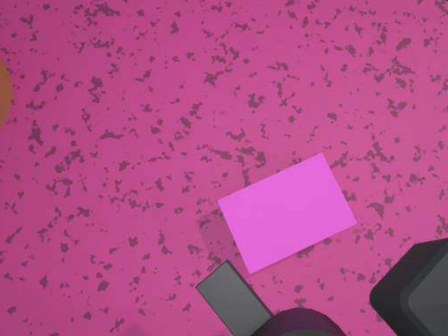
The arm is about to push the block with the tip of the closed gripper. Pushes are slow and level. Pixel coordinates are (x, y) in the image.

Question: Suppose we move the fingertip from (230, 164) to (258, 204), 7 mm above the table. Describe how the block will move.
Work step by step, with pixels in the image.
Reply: In the image, it goes mostly down.
The center of mass is at (286, 213).
The push's line passes left of the center of mass.
Pushing down, left of the center of mass, turns it counterclockwise.
Answer: It slides, and turns counterclockwise by about 20° (seen from above).
